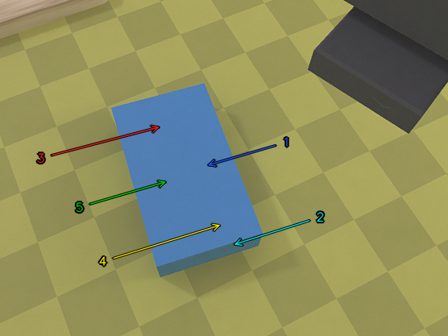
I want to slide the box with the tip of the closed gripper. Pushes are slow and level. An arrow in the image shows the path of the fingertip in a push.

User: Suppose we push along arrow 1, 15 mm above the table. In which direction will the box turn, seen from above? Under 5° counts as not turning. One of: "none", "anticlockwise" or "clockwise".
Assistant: none
